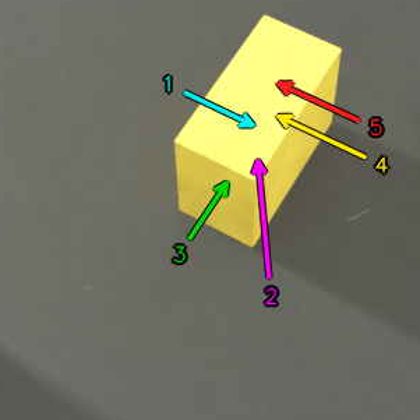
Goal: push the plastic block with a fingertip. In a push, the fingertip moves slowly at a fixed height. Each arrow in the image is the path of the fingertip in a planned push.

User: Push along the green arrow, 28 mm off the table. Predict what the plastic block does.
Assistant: It slides along with almost no turn.
